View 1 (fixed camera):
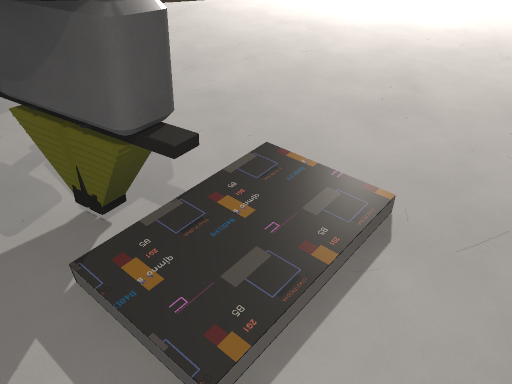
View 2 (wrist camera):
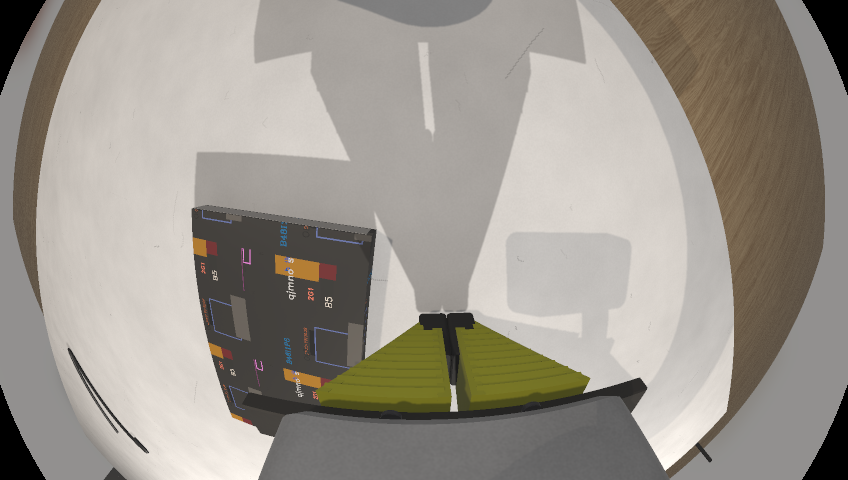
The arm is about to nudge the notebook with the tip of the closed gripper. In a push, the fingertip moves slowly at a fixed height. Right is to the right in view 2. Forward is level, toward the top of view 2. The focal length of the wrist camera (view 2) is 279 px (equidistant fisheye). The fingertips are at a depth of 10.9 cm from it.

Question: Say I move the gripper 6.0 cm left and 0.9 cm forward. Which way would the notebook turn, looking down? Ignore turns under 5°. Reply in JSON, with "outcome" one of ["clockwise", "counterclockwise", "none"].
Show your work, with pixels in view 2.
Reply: The push goes from (445, 329) to (300, 306).
In view 2, it goes mostly left.
The center of mass is at (278, 352).
The push's line passes above the center of mass.
Pushing left, above the center of mass, turns it counterclockwise.
Answer: {"outcome": "counterclockwise"}
